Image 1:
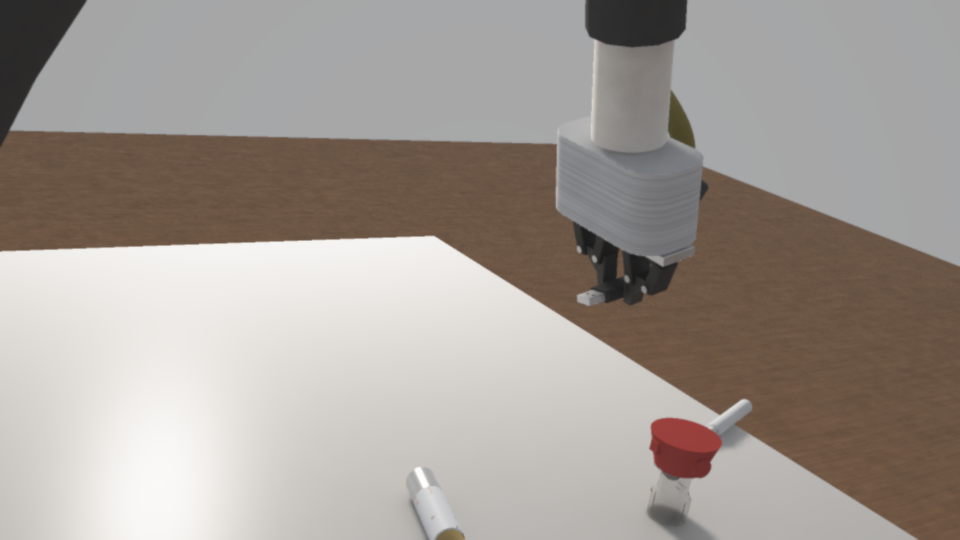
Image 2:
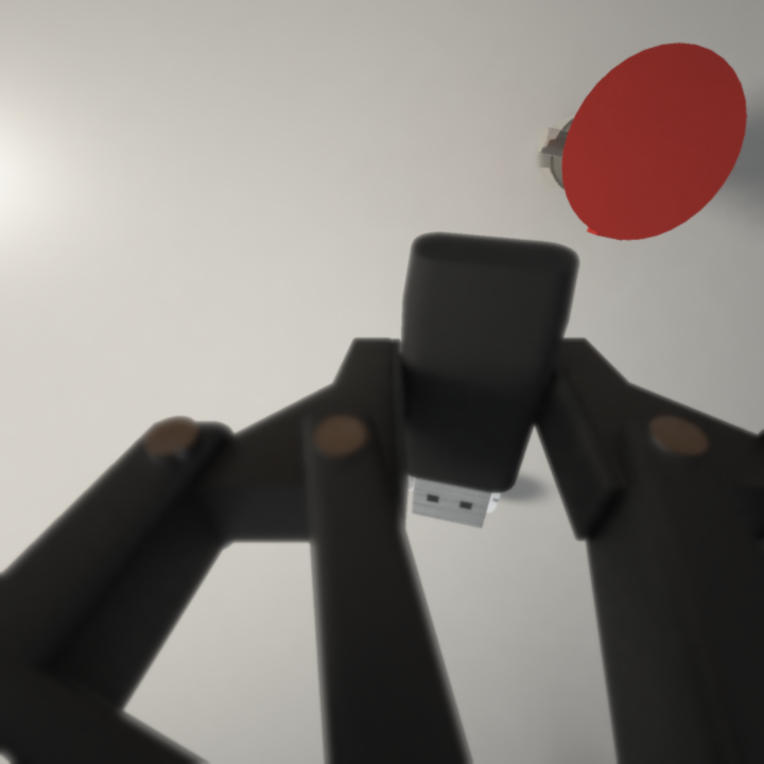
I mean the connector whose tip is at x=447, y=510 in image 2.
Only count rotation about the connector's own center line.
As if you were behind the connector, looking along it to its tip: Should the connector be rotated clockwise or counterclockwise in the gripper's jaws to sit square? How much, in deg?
Counterclockwise, 14°

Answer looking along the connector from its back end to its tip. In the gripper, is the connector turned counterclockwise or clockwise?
Clockwise

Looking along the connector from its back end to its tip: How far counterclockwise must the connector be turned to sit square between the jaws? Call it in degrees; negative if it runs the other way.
+14

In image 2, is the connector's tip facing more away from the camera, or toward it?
Away
